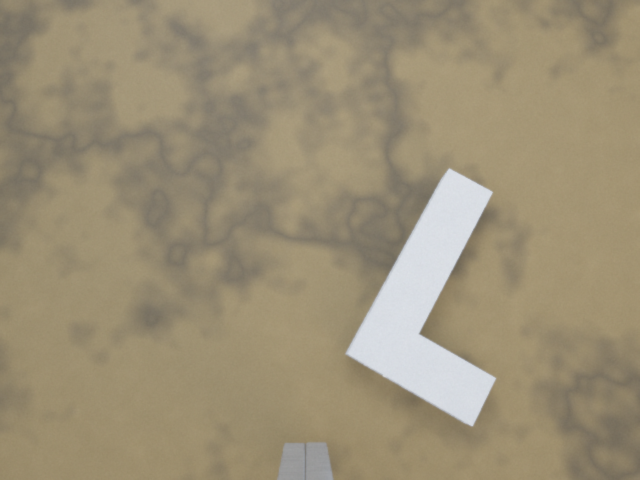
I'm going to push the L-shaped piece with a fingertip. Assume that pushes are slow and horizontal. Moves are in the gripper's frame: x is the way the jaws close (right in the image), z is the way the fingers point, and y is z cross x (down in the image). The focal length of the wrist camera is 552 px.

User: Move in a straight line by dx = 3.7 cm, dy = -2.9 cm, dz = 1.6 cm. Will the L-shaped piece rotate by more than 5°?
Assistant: Yes

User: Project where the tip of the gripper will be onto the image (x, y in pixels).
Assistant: (419, 350)
